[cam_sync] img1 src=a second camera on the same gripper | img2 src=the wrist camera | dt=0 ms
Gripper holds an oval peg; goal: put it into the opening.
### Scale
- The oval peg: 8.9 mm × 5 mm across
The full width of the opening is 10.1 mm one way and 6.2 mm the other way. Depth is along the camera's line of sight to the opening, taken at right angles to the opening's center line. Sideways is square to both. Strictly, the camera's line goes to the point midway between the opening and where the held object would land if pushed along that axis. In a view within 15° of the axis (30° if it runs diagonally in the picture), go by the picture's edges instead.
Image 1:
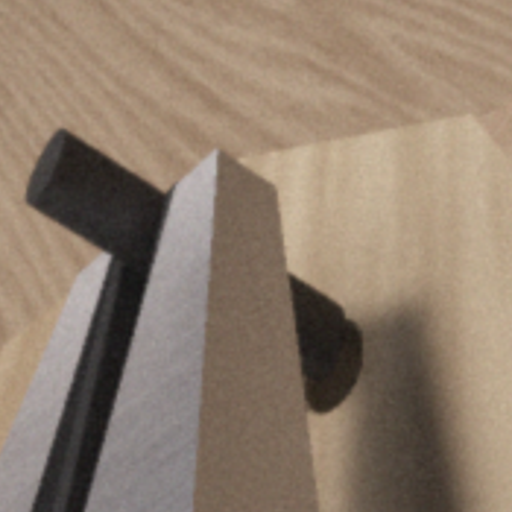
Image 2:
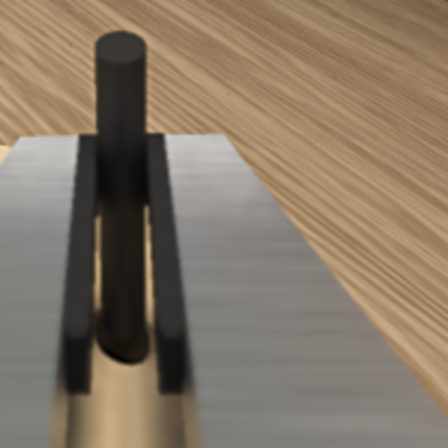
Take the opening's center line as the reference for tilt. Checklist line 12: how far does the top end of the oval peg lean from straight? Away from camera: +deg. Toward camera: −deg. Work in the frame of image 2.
-4°

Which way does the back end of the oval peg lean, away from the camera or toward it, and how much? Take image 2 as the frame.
Toward the camera, 4 degrees.

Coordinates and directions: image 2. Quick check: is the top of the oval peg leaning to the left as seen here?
Yes.

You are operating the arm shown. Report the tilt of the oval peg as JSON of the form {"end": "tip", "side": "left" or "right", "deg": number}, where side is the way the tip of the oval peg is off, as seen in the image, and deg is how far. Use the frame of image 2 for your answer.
{"end": "tip", "side": "right", "deg": 15}

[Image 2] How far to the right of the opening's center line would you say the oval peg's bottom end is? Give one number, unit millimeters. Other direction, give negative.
-0.5

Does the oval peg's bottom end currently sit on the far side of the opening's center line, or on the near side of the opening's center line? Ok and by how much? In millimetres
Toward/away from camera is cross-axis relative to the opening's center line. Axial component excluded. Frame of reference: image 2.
far side, 2.2 mm
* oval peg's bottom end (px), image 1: [327, 341]
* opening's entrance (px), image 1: [331, 365]
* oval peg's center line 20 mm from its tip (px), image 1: [150, 231]
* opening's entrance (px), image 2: [123, 333]
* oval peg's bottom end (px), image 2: [123, 314]
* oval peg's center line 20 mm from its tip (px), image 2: [121, 149]
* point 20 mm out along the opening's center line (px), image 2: [174, 170]
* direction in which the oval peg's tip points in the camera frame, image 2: [0.02, 0.91, 0.42]
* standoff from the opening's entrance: 0.8 mm
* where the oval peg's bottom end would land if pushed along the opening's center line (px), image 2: [122, 320]
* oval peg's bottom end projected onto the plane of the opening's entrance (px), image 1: [332, 347]

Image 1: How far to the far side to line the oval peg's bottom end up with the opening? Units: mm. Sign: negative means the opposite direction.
-1.9
